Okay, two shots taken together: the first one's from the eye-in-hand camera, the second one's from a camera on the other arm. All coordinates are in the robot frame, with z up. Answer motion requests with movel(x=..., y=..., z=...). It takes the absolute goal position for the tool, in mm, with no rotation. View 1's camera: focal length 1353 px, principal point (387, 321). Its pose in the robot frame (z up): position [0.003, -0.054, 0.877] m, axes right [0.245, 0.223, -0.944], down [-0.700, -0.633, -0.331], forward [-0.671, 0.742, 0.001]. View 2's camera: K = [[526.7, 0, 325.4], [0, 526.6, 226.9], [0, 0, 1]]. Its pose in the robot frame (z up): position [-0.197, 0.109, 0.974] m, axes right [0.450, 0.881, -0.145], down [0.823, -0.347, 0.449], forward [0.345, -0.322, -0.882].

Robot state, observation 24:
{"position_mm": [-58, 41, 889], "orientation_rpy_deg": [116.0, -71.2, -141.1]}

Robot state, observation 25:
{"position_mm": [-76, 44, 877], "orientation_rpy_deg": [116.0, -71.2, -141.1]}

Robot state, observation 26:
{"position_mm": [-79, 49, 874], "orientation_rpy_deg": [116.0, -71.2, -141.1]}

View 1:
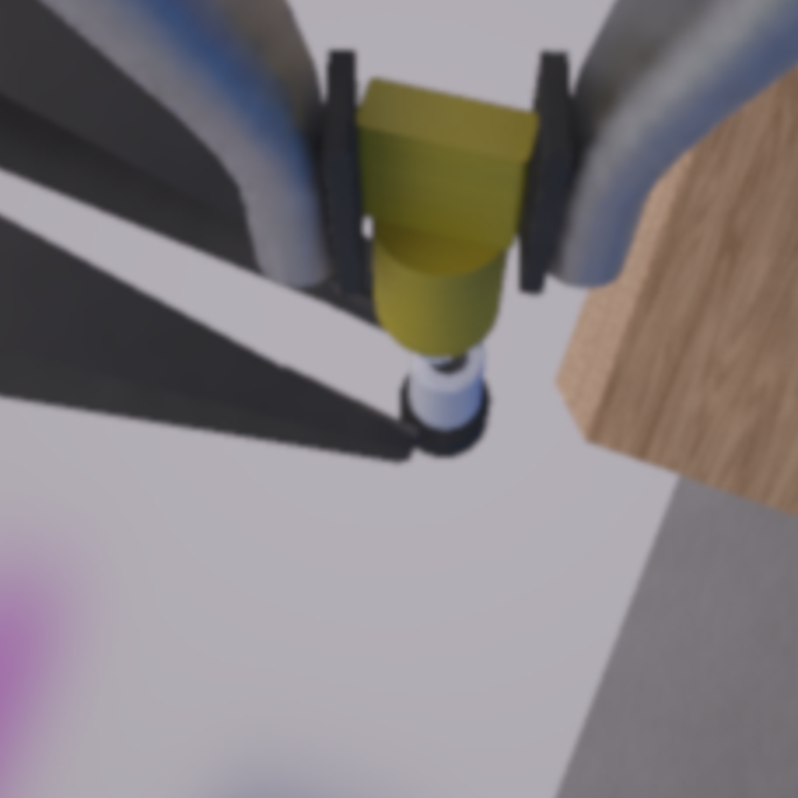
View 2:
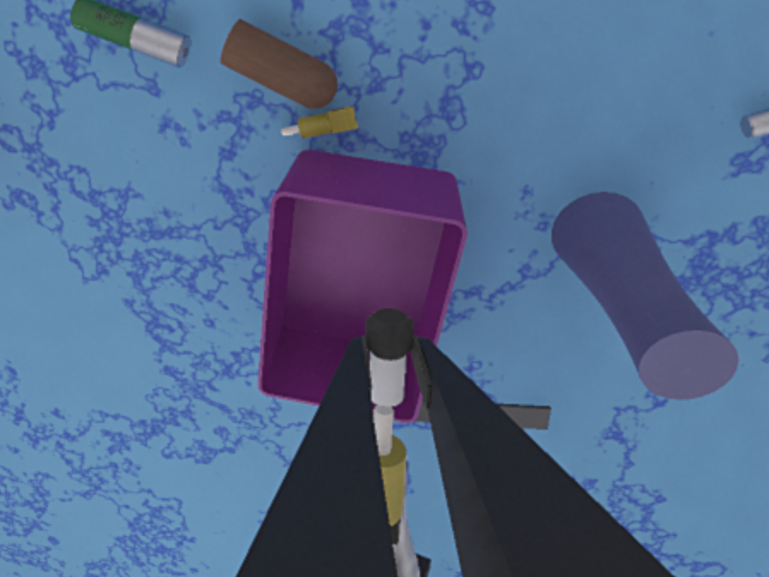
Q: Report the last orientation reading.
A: [116.0, -71.2, -141.1]
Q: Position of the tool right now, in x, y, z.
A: [-79, 49, 874]
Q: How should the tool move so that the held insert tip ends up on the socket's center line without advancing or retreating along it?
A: movel(x=-79, y=49, z=873)
